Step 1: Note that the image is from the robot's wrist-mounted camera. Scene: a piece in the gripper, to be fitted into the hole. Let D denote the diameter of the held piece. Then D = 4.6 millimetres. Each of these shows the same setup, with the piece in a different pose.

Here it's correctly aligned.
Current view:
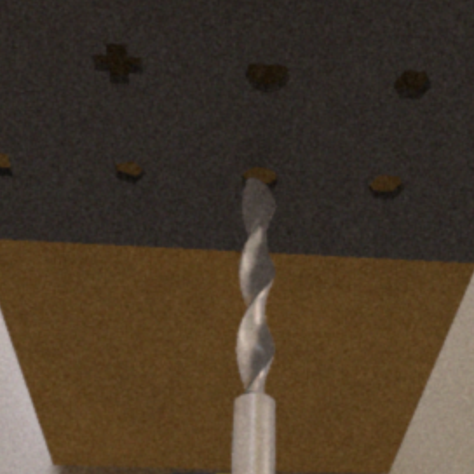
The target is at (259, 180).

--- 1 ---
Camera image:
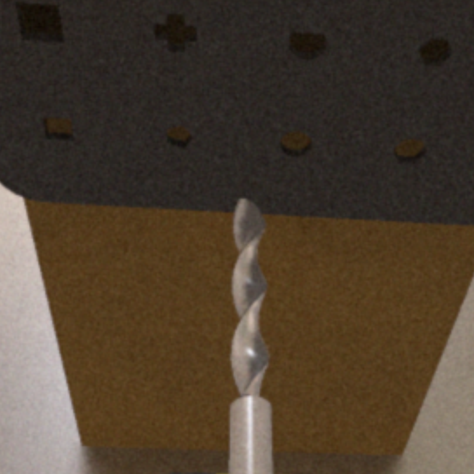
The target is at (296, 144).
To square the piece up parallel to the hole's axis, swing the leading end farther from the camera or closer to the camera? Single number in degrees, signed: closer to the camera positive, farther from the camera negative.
3
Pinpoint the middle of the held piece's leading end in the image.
(249, 208)

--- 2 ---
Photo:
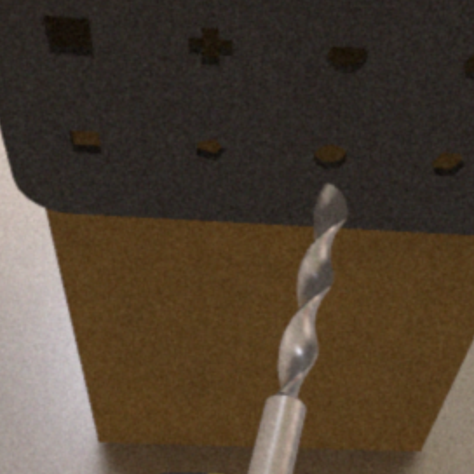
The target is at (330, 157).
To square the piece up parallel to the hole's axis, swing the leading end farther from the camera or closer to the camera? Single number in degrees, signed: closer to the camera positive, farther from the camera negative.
2
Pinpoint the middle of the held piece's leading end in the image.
(335, 195)

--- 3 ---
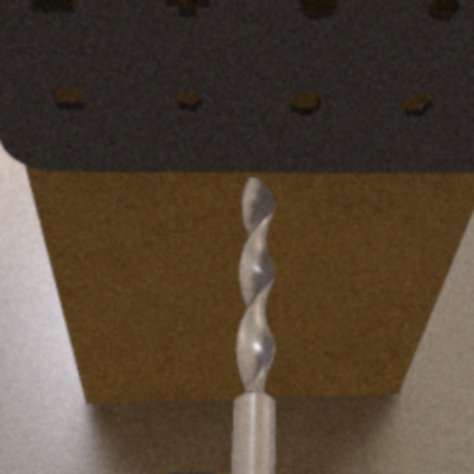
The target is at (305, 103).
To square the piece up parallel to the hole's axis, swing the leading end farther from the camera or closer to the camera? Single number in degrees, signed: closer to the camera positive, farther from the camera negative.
3
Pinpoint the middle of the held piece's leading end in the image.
(259, 187)

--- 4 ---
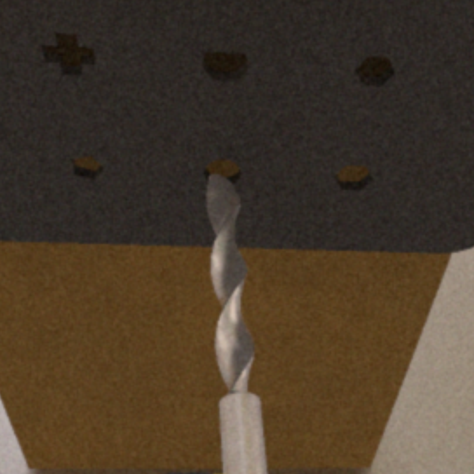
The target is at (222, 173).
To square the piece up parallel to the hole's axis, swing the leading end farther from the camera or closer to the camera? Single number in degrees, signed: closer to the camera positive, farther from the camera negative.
-1
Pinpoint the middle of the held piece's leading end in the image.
(222, 183)

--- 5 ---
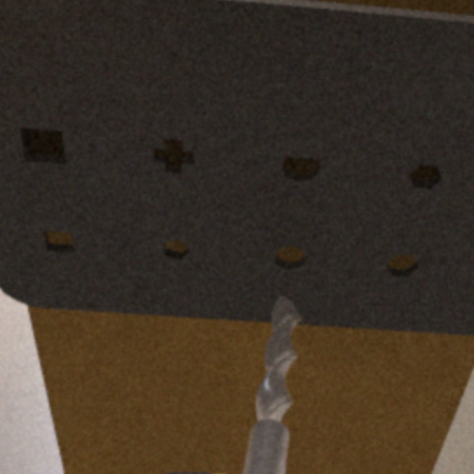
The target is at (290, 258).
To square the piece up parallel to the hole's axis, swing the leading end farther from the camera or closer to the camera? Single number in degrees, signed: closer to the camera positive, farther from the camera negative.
20
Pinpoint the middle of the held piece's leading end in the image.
(288, 307)

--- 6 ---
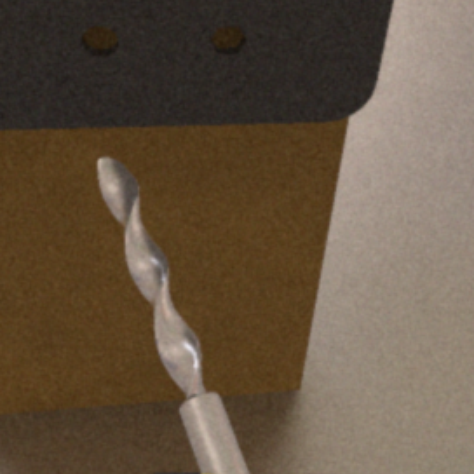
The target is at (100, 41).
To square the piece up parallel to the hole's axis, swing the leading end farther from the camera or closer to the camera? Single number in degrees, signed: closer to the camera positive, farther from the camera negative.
-8
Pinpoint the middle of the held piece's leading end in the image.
(111, 165)

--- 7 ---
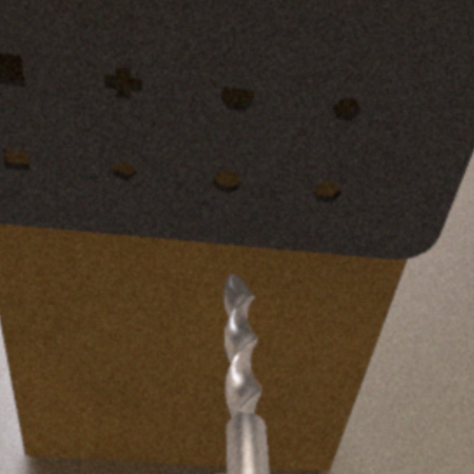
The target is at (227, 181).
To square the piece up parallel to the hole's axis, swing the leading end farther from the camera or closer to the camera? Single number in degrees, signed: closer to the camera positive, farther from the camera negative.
18
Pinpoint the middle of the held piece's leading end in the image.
(238, 285)
